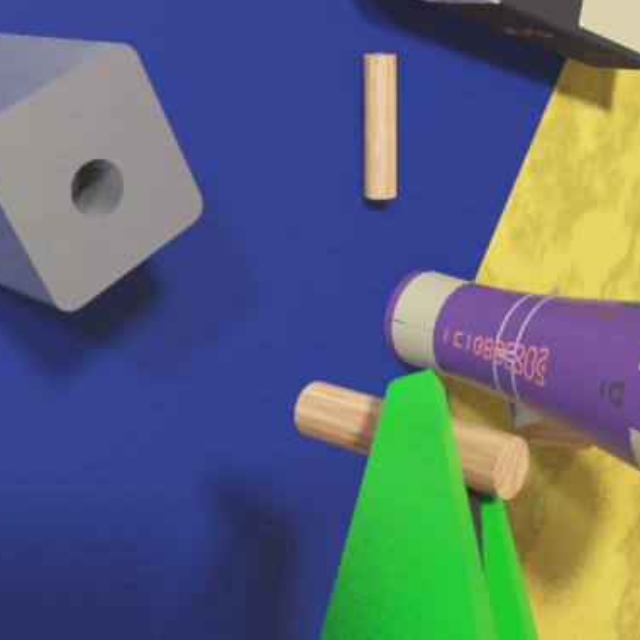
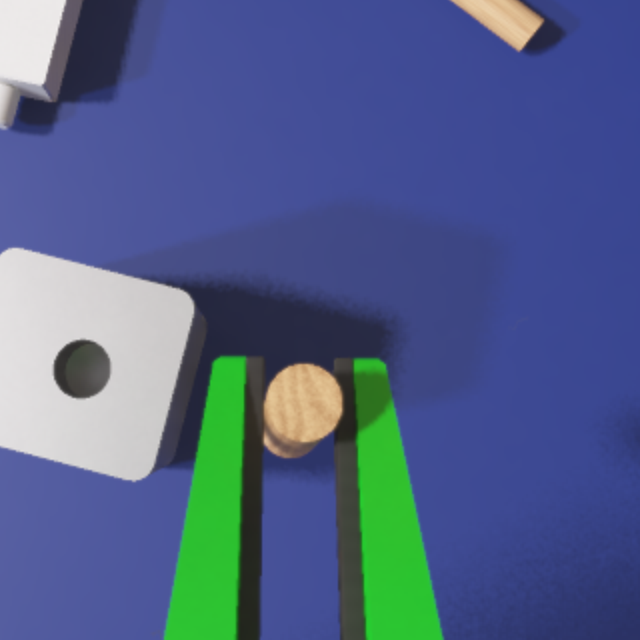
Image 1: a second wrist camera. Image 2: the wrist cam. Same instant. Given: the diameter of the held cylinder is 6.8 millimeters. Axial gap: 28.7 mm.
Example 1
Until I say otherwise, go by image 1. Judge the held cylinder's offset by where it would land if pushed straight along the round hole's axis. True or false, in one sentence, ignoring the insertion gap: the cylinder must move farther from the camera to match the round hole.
False, it must not move farther from the camera.
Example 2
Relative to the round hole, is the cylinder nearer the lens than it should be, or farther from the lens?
Farther
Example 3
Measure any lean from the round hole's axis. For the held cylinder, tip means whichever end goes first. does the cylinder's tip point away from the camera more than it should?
no
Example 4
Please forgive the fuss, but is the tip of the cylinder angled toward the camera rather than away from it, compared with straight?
Yes
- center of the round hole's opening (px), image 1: (97, 188)
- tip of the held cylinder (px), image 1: (314, 408)
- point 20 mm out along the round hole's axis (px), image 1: (188, 211)
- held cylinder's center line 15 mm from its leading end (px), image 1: (407, 436)
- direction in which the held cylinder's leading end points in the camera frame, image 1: [-0.78, -0.09, 0.62]
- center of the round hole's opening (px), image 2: (82, 368)
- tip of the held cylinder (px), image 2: (290, 426)
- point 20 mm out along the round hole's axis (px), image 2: (58, 363)
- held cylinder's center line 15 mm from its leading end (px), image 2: (296, 415)
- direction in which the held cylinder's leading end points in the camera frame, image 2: [-0.02, 0.31, 0.95]
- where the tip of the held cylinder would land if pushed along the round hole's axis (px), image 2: (287, 424)
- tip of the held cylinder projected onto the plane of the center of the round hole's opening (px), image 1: (179, 354)
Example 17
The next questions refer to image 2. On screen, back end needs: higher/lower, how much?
Lower, 5°
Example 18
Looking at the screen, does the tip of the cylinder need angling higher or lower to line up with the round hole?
Higher
